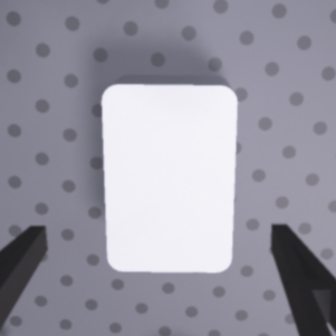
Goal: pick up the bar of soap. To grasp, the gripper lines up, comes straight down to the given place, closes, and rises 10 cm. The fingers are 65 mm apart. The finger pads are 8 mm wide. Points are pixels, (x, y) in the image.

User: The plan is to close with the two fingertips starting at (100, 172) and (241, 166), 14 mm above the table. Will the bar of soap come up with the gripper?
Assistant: Yes
